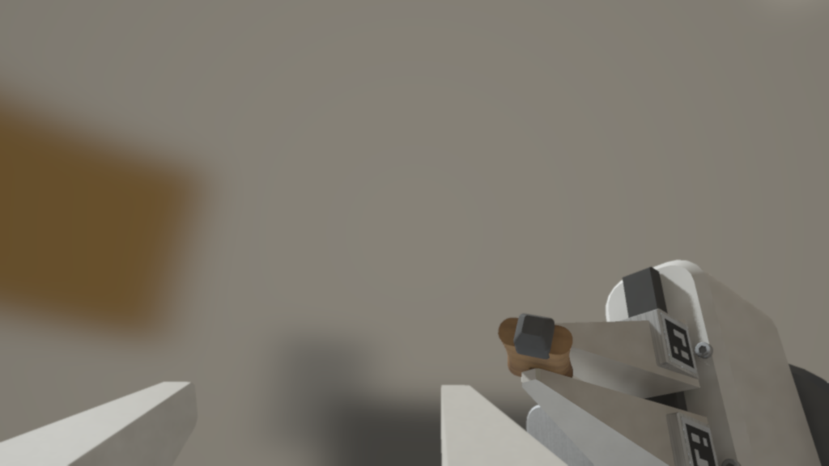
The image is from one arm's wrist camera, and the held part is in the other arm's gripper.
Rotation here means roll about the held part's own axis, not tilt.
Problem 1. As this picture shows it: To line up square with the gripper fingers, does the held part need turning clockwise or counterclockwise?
Counterclockwise
